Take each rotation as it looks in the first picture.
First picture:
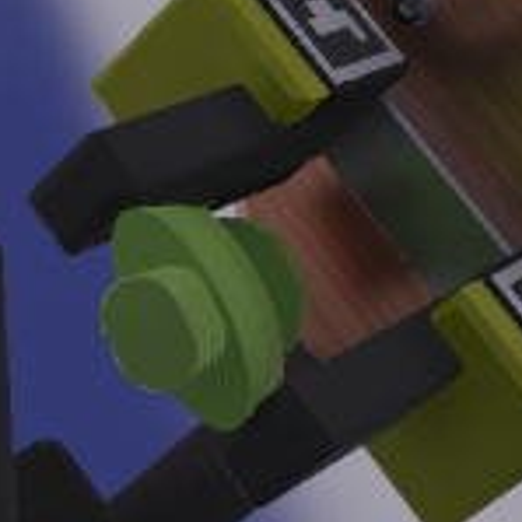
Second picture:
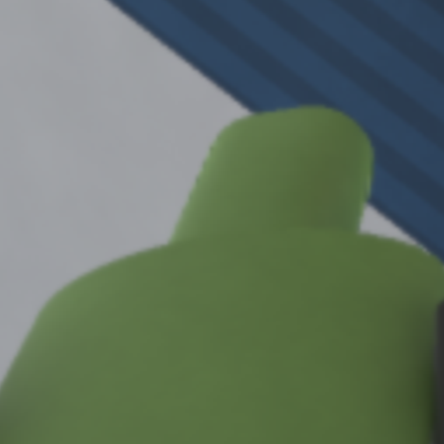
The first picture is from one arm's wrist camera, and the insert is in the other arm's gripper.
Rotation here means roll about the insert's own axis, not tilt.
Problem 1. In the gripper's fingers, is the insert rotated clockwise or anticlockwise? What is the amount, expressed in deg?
Clockwise, 11 deg
